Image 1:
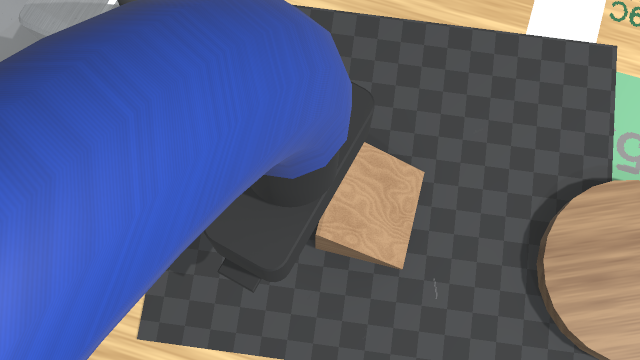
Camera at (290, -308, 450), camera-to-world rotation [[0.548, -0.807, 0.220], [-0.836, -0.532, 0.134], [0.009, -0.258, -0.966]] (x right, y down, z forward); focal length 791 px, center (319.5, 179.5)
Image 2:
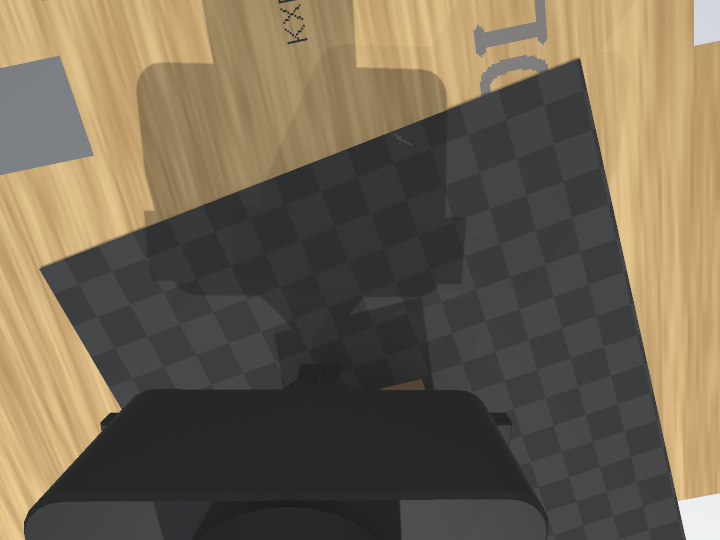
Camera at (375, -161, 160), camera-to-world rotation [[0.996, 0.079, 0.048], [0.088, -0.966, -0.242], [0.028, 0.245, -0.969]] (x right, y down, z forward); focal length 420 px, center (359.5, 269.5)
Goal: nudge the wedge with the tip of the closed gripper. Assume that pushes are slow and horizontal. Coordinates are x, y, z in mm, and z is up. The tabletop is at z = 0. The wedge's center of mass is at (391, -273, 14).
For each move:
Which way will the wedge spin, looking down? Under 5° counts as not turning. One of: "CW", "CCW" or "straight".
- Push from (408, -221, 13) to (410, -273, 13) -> CW
